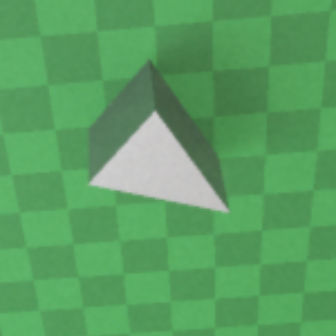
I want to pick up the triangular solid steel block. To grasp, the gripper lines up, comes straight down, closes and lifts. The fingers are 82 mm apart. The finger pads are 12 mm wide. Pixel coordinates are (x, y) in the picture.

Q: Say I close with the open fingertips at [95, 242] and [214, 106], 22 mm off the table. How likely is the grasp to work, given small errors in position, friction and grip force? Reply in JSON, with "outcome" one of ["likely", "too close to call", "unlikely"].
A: {"outcome": "likely"}
